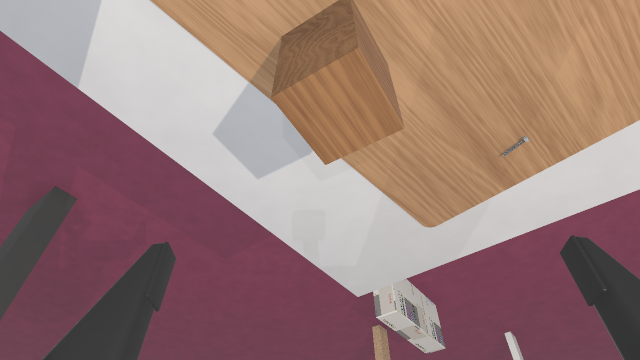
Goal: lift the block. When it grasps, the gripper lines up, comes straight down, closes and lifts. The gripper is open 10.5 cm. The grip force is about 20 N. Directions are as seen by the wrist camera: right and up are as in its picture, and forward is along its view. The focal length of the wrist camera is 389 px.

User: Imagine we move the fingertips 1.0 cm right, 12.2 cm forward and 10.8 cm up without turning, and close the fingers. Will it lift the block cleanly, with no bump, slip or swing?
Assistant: No.

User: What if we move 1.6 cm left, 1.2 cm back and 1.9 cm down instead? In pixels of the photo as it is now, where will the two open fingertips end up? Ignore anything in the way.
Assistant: (89, 337) and (528, 333)

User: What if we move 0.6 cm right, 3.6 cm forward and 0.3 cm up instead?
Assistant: (226, 222) and (517, 218)
